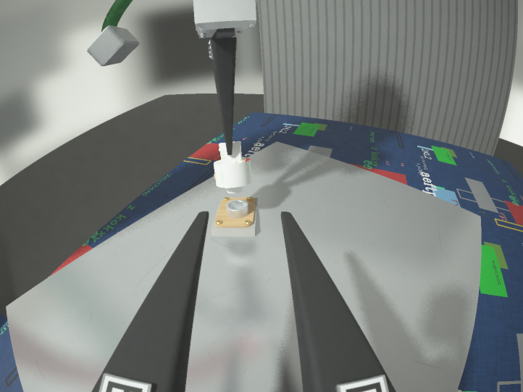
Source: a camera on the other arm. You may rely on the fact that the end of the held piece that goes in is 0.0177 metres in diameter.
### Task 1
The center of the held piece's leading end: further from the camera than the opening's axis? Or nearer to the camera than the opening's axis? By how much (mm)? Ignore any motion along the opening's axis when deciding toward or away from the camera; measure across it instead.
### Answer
Hard to tell from this view: probably between 12.0 mm nearer and 2.0 mm nearer. I'd look again from closer, or from another side.
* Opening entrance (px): (236, 204)
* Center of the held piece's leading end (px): (235, 191)
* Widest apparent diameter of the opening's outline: 16 px
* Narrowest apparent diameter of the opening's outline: 8 px
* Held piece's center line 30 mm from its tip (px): (232, 163)
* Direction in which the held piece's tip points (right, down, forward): [0.09, 0.95, 0.31]
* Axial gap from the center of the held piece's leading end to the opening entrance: 20.0 mm
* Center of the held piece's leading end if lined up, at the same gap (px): (235, 189)
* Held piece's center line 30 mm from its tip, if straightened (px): (232, 165)
